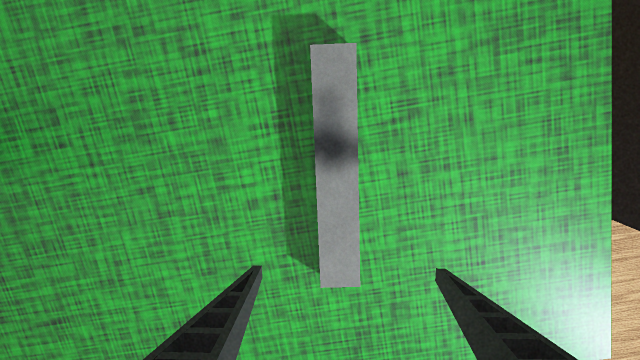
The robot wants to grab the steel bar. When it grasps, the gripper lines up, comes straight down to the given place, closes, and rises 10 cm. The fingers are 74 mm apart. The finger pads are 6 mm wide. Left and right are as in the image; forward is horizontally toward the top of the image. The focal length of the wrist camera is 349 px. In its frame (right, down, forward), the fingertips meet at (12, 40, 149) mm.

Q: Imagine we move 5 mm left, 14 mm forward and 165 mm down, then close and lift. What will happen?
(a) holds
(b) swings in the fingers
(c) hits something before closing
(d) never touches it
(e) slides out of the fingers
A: a

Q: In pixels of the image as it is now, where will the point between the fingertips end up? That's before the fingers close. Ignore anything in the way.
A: (332, 169)
